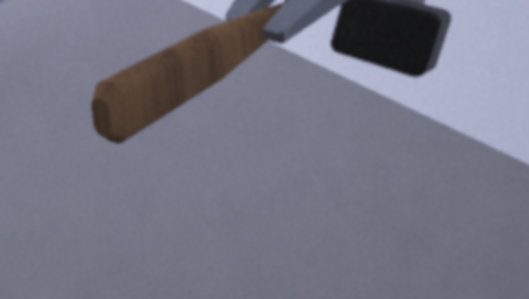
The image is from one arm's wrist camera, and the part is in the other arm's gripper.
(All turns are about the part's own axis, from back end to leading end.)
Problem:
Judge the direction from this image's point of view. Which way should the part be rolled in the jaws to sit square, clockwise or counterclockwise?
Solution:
clockwise

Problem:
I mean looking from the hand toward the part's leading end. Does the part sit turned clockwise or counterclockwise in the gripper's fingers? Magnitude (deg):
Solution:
clockwise, 12.6 degrees

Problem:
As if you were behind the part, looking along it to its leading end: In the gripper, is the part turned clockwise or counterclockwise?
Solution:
clockwise
